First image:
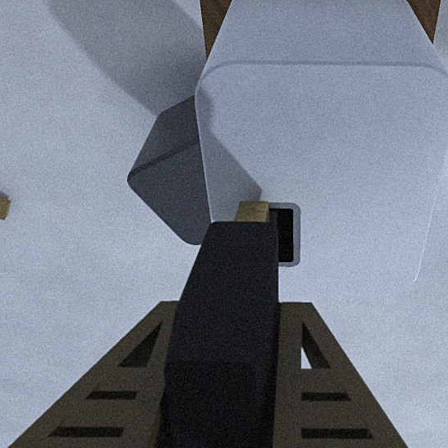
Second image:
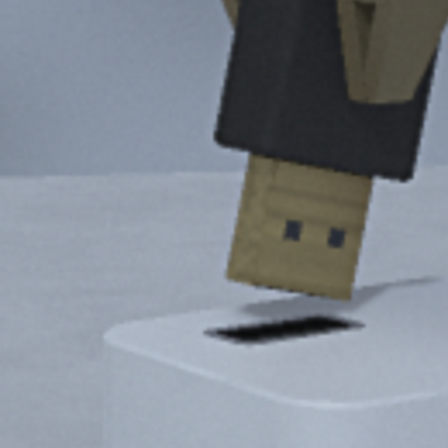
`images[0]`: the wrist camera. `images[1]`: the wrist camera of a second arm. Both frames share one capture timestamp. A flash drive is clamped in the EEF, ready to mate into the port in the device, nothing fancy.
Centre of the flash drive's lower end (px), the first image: [255, 234]
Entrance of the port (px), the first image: [278, 236]
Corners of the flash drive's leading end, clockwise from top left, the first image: [239, 199], [269, 200], [269, 266], [242, 266]
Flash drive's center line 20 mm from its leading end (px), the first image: [237, 321]
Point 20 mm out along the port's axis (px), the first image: [271, 345]
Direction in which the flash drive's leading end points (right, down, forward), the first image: [0.01, -0.36, 0.93]
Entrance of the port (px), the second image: [284, 329]
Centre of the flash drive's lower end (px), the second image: [287, 290]
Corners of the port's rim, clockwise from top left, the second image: [213, 332], [320, 315], [355, 325], [246, 343]
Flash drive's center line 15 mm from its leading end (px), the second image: [318, 133]
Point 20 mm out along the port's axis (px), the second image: [286, 113]
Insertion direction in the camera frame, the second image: [0.01, 0.98, 0.17]
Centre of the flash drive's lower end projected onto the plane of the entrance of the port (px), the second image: [287, 318]
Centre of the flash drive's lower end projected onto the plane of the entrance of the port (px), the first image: [256, 222]
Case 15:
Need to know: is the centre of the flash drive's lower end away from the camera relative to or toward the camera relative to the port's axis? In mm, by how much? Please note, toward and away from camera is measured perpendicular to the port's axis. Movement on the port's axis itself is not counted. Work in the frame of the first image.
Toward, 2.7 mm
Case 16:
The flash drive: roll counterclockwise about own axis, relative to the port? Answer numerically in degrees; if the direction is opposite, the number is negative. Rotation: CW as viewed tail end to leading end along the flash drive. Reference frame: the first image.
0
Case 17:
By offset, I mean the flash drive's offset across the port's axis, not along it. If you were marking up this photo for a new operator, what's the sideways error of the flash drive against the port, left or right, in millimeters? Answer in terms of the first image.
Left, 3.8 mm
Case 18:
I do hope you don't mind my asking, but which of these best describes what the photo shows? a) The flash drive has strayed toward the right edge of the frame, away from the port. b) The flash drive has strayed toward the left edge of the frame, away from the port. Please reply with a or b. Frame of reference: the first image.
b
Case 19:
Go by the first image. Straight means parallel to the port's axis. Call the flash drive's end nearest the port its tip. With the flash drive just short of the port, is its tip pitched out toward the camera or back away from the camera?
Back away from the camera
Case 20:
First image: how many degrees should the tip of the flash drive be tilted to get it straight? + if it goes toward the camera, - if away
+14°
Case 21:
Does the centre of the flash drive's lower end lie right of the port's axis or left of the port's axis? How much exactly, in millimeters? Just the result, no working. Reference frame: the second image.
Right, 0.3 mm
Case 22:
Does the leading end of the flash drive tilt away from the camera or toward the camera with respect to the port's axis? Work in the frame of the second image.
Toward
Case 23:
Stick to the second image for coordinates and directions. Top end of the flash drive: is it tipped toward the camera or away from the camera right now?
away
